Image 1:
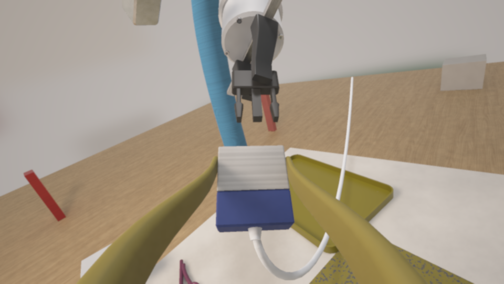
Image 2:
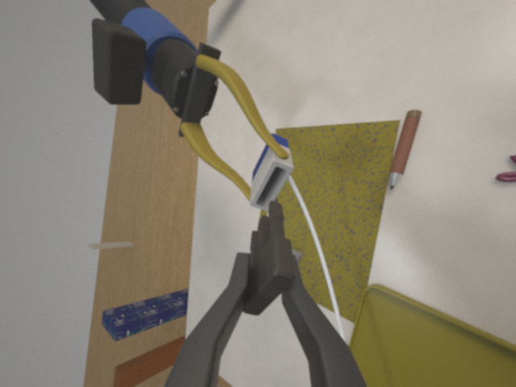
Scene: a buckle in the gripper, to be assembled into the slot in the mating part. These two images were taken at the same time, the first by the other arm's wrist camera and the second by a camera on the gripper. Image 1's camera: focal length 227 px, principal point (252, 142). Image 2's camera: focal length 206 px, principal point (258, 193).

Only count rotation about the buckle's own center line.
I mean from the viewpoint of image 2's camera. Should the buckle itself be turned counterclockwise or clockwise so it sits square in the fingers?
counterclockwise
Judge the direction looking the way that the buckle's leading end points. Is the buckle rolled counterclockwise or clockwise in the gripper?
clockwise
